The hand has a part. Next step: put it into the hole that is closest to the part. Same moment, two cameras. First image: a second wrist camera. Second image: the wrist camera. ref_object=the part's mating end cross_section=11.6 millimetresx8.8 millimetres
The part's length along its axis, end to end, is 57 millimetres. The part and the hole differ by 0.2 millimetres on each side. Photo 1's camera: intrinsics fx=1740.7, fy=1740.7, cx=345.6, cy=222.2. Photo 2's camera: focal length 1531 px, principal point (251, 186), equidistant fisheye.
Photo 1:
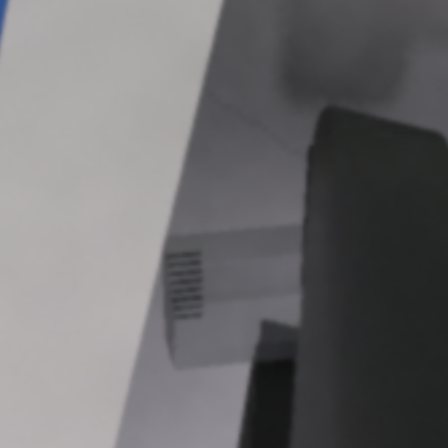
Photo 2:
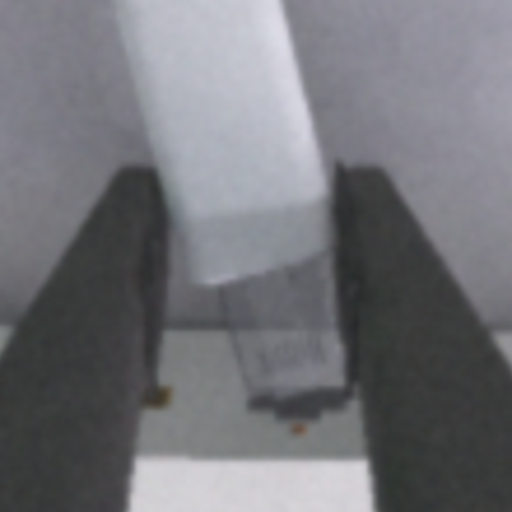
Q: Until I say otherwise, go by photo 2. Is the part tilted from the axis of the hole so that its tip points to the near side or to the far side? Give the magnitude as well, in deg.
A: 7 degrees to the near side

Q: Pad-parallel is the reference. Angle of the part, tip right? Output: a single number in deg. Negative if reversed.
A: +14

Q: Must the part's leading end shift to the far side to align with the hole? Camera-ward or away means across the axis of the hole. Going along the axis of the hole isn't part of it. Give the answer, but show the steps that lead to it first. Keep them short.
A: Photo 2: tip at (296, 380), hole at (298, 399)
Photo 1: tip at (167, 303), hole at (135, 293)
Let g be the gap along the axis, d the offset away from photo 2's camera, and s the offset to the right in photo 2
s ≈ -0.3 mm
In photo 2 it looks 2.2 mm out along the axis: 0.9 g + 0.43 d = 2.2
In photo 1 it looks 3.3 mm out along the axis: 1.0 g - 0.07 d - 0.03 s = 3.3
Solving: g = 3.2 mm, d = -1.5 mm
Answer: Yes

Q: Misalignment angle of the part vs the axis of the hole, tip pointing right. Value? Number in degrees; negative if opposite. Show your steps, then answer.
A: Tip at (296, 380)
30 mm back along its center line: (232, 135)
If it were straight, that would be at (299, 134)
The difference has a component of 68.0 px left
At about 8.91 px/mm, that's 68.0 / 8.91 = 7.6 mm
Its tail end leans asin(7.6 / 30) = 15° that way, so its tip points right
Answer: +15
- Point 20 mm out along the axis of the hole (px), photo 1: (328, 330)
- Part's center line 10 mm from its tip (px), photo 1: (266, 293)
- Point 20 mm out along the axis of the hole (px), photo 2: (300, 241)
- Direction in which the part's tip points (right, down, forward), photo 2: [0.25, 0.95, 0.17]
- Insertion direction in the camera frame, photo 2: [0.00, 0.95, 0.30]
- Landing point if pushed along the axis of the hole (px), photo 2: (295, 404)
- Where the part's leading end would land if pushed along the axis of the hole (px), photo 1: (135, 297)

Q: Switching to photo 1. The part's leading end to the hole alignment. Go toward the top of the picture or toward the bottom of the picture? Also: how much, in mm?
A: 0.4 mm up
